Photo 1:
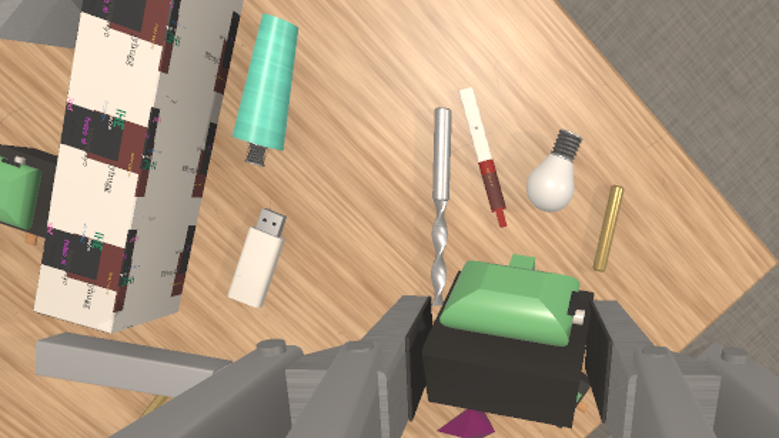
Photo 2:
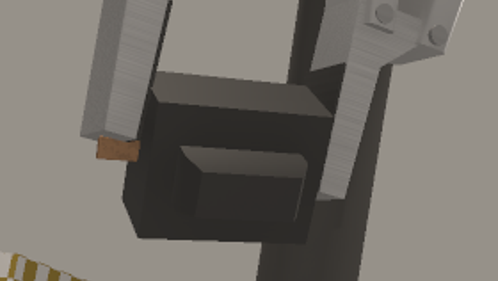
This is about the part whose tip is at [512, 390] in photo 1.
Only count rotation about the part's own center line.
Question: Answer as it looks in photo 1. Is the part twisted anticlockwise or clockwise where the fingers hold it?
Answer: clockwise
